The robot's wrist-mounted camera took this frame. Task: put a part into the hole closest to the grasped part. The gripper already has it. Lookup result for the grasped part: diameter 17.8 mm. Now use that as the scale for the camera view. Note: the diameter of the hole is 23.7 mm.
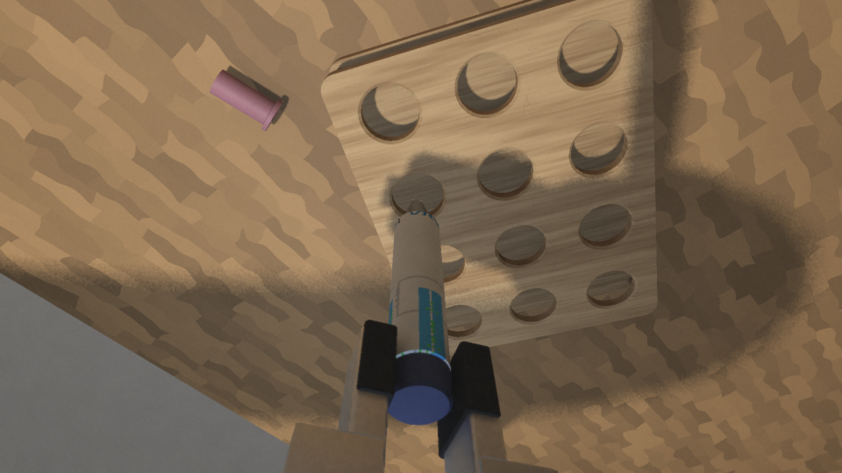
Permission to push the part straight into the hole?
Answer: Yes. It's lined up and straight, so guide it straight in.
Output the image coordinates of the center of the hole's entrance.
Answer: x=418, y=197
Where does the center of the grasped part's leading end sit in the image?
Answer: x=416, y=197
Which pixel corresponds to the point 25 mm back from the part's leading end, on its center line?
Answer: x=416, y=228
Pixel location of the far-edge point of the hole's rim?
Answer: x=418, y=220
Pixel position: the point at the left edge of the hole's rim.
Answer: x=391, y=197
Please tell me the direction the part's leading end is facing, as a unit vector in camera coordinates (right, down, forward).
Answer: [-0.01, -0.56, 0.83]
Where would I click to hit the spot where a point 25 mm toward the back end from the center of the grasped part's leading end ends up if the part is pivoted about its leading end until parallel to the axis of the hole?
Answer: x=416, y=228
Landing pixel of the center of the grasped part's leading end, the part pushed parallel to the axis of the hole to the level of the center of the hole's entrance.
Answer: x=416, y=194
